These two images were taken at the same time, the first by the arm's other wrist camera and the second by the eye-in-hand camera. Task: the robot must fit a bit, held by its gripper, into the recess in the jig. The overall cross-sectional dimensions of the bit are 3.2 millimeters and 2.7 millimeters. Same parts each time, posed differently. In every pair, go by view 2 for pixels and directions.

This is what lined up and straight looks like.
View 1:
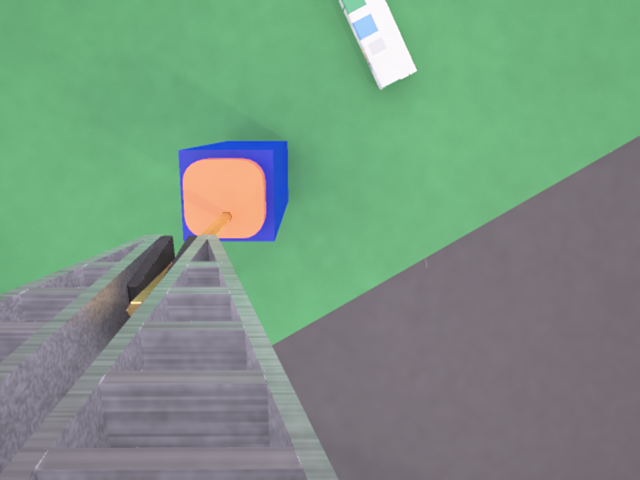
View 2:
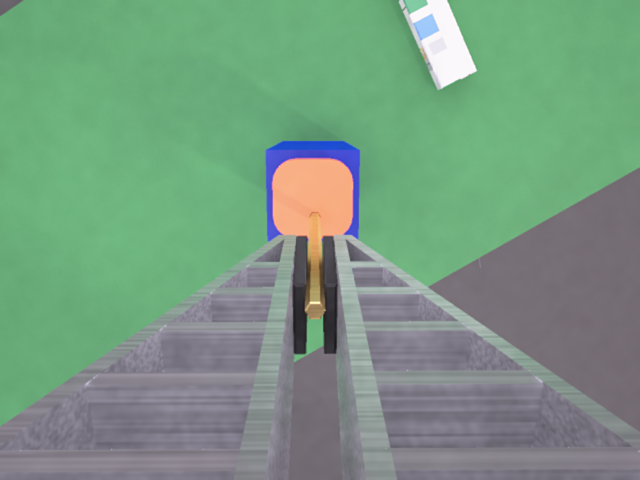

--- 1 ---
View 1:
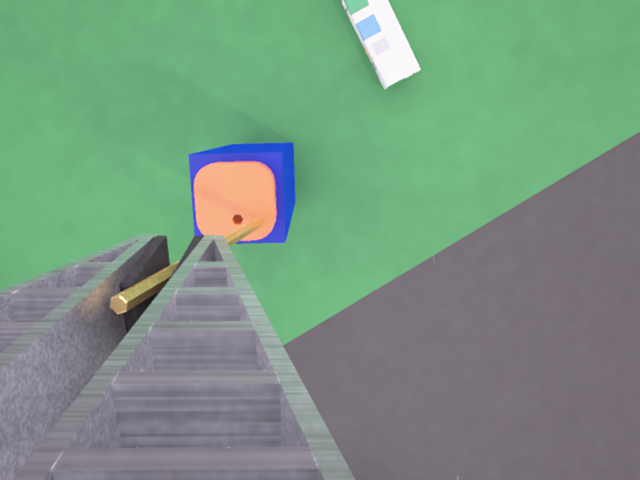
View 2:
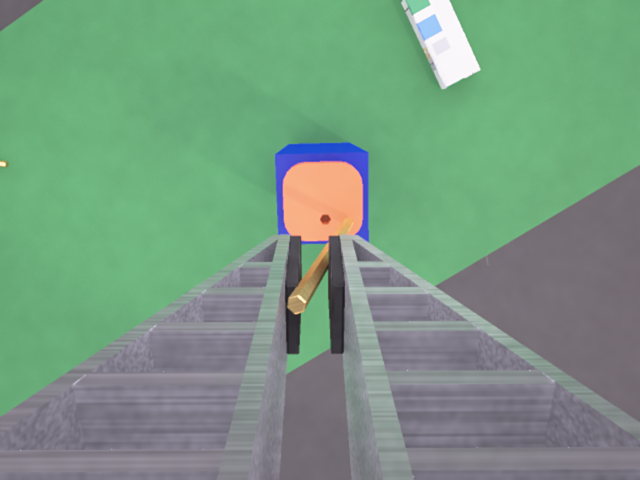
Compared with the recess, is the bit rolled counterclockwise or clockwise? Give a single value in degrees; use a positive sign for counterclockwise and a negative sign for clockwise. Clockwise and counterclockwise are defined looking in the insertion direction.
17

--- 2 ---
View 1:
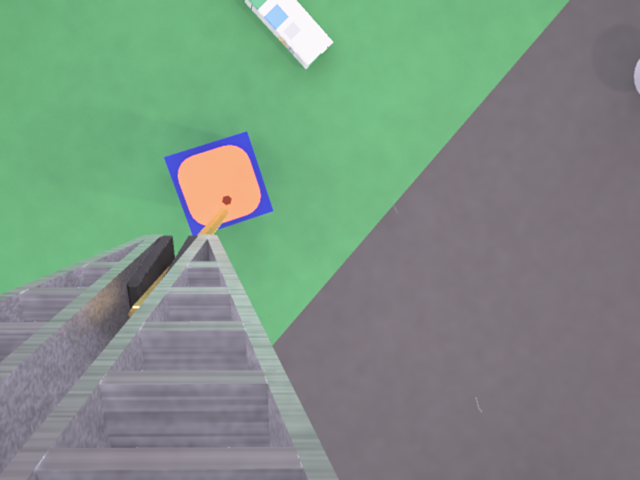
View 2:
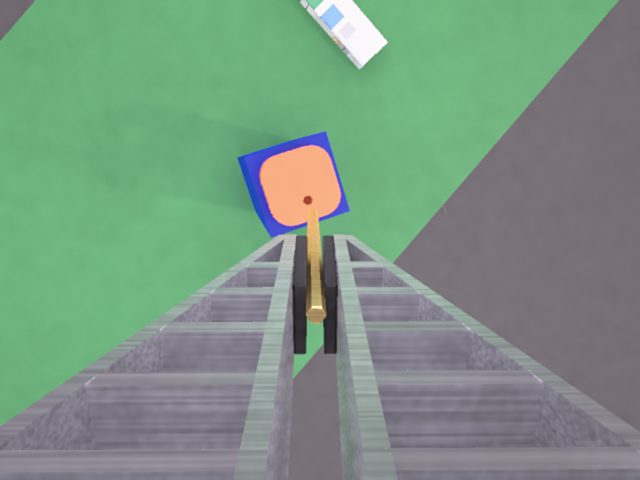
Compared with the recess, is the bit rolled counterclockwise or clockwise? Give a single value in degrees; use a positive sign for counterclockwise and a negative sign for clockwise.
-20
